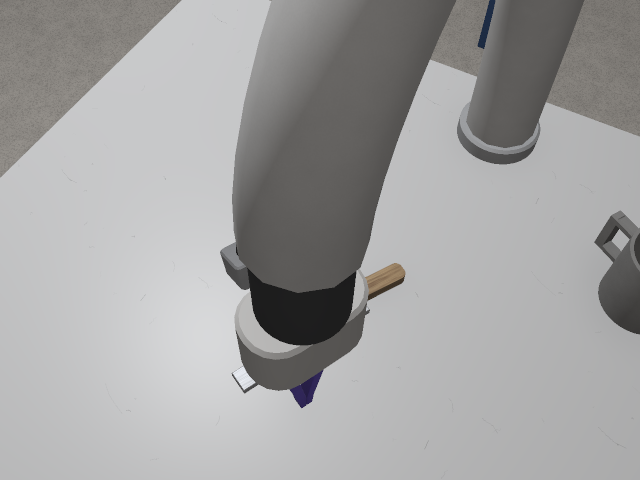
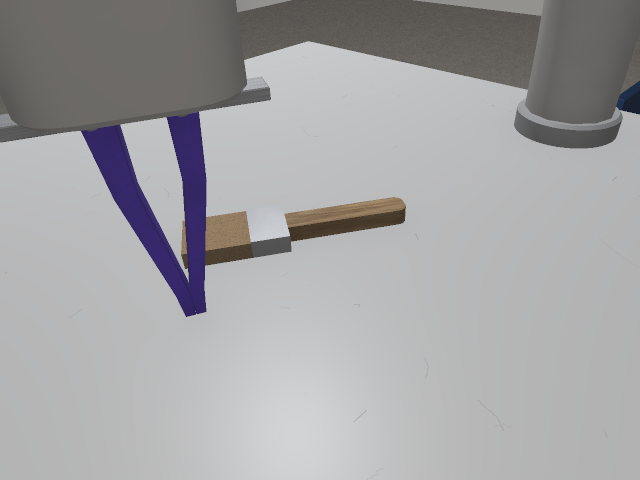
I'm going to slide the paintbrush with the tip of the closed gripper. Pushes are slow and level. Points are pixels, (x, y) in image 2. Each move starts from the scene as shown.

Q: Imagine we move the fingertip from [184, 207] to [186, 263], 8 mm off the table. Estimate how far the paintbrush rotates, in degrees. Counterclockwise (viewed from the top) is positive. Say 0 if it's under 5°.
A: 29

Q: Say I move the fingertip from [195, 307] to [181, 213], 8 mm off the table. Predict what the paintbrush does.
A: It slides, and turns clockwise by about 35° (seen from above).

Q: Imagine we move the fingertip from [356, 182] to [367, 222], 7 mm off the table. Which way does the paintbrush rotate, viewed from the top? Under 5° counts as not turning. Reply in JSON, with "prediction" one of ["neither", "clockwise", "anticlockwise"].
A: {"prediction": "clockwise"}

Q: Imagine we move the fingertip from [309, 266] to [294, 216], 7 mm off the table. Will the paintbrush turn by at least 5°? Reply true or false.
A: true

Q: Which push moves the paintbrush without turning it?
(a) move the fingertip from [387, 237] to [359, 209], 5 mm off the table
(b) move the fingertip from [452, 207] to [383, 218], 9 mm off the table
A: (b)

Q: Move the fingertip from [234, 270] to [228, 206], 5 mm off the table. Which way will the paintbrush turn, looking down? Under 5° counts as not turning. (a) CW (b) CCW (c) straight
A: a

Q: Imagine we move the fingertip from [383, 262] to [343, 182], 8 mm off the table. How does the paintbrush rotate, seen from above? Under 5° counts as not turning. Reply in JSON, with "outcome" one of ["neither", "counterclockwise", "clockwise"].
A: {"outcome": "counterclockwise"}

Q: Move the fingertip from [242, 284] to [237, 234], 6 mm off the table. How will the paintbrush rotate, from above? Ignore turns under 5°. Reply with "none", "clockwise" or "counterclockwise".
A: clockwise

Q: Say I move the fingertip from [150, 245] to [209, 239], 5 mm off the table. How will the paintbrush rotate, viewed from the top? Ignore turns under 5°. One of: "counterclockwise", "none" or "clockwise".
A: none

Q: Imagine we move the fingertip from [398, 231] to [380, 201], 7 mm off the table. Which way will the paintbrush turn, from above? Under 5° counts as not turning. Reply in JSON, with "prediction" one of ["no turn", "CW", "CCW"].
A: {"prediction": "CCW"}

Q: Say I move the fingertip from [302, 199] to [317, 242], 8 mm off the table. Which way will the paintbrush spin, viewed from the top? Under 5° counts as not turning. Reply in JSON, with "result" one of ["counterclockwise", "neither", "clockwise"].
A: {"result": "clockwise"}

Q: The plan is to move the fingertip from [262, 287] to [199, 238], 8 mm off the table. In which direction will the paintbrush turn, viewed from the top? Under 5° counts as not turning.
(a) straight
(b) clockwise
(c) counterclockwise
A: b
